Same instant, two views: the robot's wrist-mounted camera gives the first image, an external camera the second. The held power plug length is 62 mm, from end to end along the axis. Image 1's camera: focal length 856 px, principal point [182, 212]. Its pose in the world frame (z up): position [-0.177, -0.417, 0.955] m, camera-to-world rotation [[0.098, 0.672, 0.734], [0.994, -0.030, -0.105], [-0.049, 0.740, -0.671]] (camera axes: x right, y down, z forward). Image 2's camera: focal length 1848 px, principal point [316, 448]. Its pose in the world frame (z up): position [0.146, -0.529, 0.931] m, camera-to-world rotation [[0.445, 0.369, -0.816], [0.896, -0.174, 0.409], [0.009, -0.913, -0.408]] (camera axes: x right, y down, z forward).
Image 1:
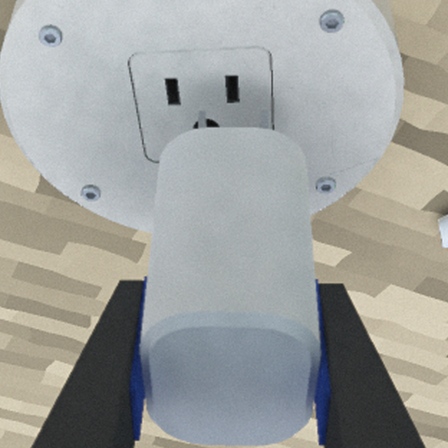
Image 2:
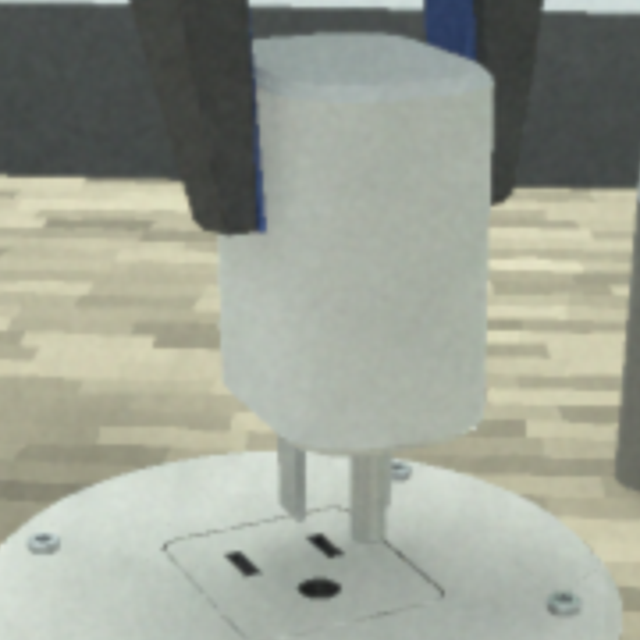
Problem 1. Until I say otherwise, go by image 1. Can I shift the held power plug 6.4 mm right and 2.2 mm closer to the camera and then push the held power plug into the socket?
Not yet. That move goes the wrong way. Swing the held power plug's back end 2° farther from the camera, pivoting on its tip. Turn it 4° counterclockwise, as seen from its back end. Shift the held power plug 6.4 mm left and 2.2 mm closer to the camera. Then slide it straight in.
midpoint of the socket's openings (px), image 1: [204, 108]
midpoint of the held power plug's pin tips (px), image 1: [233, 140]
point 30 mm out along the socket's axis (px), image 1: [199, 210]
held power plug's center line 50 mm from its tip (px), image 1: [230, 330]
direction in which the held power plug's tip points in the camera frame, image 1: [0.05, -0.71, 0.70]
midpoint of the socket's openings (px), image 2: [300, 570]
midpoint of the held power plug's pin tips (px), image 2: [350, 521]
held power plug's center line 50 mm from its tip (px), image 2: [349, 156]
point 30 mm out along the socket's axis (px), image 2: [301, 365]
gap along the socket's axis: 7.4 mm
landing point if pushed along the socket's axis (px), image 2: [349, 569]
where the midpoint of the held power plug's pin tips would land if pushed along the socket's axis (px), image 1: [233, 117]

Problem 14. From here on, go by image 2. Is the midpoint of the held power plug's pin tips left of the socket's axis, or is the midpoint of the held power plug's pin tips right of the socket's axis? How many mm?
right, 6.7 mm

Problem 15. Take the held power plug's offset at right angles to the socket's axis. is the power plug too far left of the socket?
no

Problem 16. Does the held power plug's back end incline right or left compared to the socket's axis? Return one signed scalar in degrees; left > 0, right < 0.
1
